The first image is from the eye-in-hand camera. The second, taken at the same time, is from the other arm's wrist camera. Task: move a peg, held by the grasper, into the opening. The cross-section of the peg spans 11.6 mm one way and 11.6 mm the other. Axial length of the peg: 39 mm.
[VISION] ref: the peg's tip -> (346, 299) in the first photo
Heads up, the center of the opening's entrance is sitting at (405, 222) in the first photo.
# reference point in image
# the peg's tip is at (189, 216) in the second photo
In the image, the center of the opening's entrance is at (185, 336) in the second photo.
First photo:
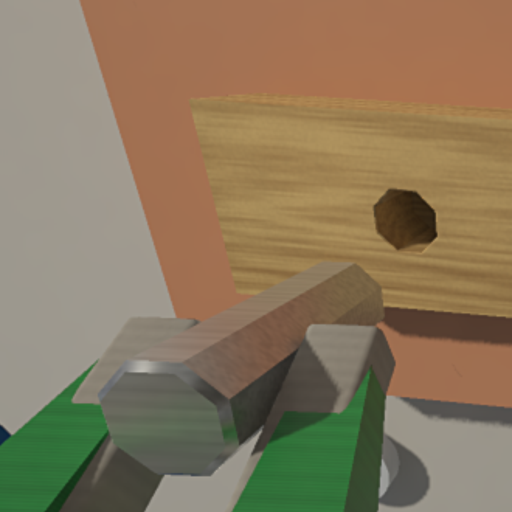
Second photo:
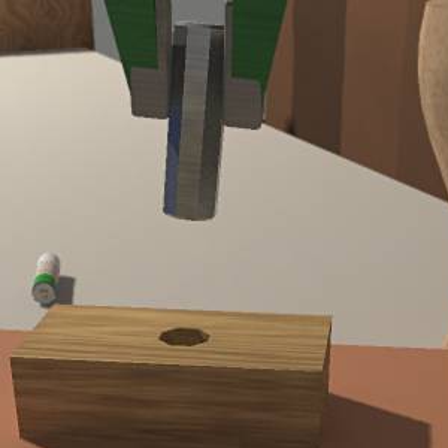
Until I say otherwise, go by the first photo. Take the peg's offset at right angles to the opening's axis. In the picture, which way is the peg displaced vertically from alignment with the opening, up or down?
Down

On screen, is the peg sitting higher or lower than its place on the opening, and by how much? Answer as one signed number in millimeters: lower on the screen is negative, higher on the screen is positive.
-4.1 mm

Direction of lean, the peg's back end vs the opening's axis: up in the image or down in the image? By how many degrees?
up, 4.8°

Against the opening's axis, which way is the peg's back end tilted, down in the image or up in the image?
up

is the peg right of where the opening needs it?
yes

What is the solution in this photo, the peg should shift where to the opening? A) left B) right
A

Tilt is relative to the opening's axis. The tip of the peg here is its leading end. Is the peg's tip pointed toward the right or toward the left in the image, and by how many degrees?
Toward the left, 5.2°

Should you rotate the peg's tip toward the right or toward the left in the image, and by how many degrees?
Toward the right, 5.2°
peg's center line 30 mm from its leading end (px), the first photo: (223, 383)
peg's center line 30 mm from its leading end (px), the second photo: (200, 69)
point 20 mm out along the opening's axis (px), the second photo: (182, 254)
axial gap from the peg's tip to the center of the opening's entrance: 29.8 mm
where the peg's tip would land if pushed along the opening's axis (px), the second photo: (193, 342)
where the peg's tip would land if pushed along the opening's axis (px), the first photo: (421, 243)
